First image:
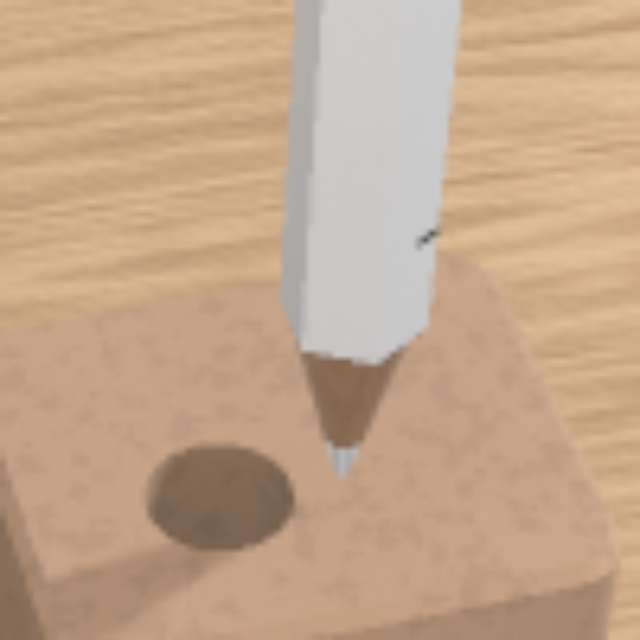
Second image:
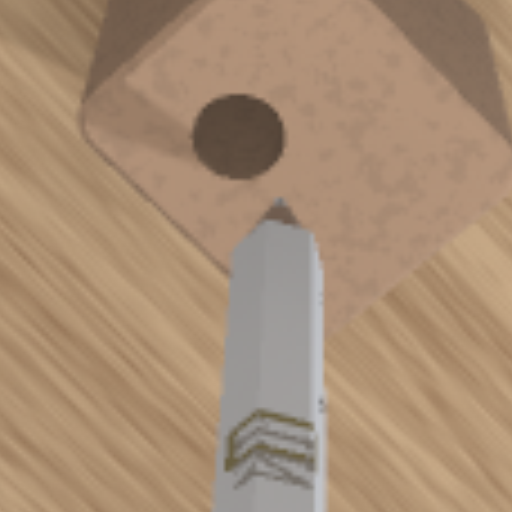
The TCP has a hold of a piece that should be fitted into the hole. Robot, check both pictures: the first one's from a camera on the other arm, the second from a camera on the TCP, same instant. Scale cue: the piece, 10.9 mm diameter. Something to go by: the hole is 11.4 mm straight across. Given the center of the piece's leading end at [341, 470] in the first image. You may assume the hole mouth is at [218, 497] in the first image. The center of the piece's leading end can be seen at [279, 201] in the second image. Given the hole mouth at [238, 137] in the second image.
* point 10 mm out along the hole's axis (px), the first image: [221, 398]
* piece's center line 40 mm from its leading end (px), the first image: [375, 24]
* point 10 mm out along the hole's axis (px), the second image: [235, 171]
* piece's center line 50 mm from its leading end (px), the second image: [272, 420]
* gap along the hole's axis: 2.0 mm
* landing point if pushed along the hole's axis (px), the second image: [279, 195]
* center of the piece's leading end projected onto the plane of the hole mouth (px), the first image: [340, 489]
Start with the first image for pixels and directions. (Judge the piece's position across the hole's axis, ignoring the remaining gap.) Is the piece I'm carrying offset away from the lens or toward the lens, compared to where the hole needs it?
It's offset away from the lens.
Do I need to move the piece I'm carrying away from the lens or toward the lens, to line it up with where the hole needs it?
I need to move it toward the lens.
